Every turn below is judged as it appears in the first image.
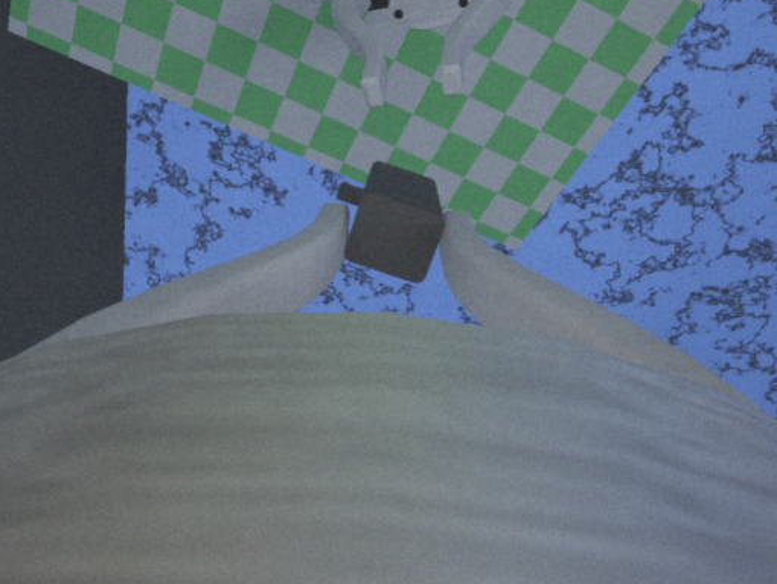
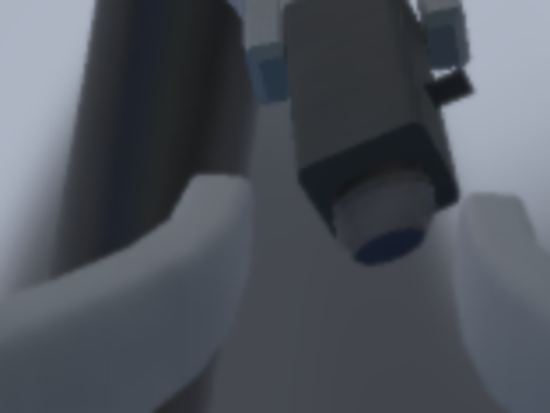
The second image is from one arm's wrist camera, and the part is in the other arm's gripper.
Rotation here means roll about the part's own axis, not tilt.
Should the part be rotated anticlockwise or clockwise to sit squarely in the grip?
Anticlockwise
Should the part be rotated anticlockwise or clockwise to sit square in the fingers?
Anticlockwise
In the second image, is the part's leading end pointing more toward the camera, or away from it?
Toward
